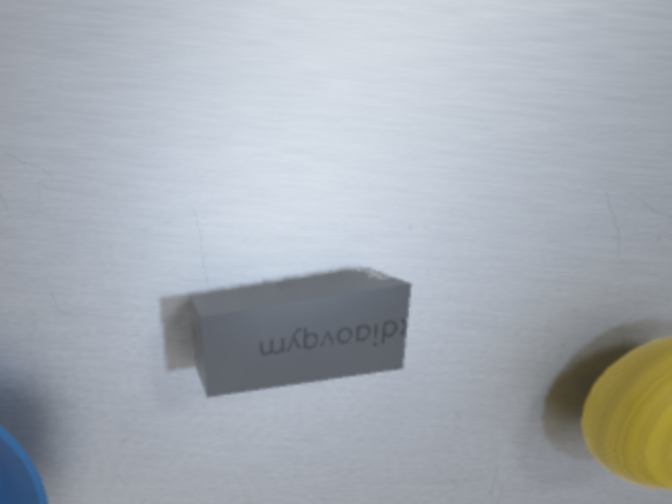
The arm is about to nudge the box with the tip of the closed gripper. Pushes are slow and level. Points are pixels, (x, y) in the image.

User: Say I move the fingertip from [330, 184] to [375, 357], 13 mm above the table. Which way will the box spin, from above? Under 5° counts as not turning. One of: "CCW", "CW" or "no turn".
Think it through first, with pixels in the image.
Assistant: In the image, it goes mostly down.
The center of mass is at [289, 330]. Projected to the push's height, it's at [284, 325].
The push's line passes right of the center of mass.
Pushing down, right of the center of mass, turns it clockwise.
Answer: CW
